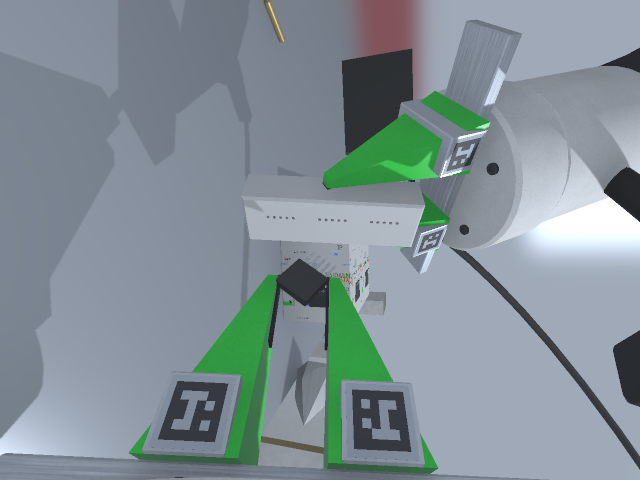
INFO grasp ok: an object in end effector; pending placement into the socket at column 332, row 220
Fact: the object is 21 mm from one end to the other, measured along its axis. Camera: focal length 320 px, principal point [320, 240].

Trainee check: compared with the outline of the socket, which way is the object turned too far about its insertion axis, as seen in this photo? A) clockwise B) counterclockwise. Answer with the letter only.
A

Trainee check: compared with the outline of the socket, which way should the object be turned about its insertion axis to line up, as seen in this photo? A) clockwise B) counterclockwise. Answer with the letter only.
B

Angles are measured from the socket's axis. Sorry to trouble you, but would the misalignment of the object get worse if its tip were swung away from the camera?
Yes

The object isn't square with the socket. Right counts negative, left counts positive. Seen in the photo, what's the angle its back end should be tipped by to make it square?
-34.8°

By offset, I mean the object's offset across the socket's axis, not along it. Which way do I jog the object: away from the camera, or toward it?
toward

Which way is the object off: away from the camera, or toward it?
away

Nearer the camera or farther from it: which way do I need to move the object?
Nearer the camera.

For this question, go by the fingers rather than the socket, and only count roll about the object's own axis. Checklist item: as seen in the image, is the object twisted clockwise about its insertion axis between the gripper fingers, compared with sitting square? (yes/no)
Yes

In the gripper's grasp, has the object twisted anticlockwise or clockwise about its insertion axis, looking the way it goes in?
Clockwise

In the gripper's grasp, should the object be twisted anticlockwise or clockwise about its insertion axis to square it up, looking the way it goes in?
Anticlockwise

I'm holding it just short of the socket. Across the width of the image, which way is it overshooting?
To the left.
